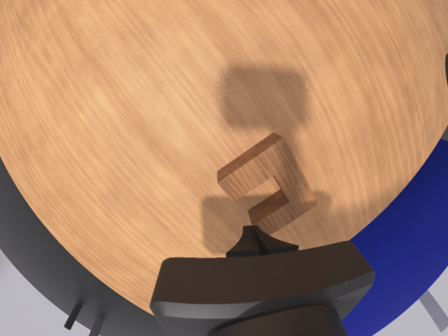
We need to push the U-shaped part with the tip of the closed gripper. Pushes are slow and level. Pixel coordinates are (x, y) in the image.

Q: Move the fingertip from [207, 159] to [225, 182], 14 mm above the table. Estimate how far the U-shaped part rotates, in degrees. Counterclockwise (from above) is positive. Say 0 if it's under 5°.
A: 16
